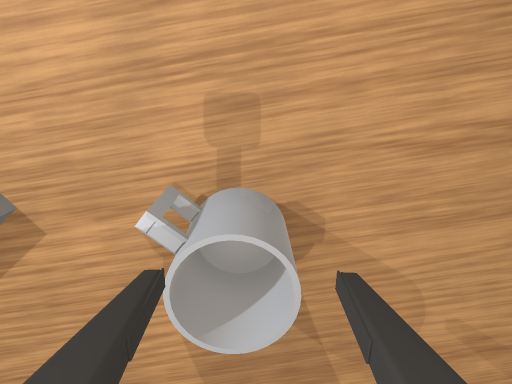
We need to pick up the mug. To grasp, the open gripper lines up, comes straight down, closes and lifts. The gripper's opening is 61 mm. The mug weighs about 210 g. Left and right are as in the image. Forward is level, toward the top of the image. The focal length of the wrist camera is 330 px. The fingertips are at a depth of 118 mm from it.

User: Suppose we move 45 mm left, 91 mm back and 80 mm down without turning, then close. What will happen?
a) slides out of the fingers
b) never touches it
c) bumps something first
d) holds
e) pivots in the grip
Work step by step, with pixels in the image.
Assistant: Open fingertips: (138, 333) and (230, 334)
Their height above the table: 61 mm
Way in: clear.
Between the pads: nothing. They close 6 mm to the side of it.
Answer: b

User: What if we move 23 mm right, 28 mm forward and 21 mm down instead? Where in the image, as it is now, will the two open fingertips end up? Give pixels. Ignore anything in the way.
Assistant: (231, 185) and (386, 188)

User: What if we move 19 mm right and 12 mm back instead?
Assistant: (219, 306) and (385, 308)

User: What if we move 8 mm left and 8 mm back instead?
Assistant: (144, 297) and (312, 299)

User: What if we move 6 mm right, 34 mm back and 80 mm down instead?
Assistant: (213, 256) and (311, 258)

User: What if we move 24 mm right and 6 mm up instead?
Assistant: (230, 286) and (409, 288)

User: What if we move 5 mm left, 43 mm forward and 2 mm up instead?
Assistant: (135, 160) and (330, 163)

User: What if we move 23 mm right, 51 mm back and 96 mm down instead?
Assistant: (240, 267) and (330, 268)
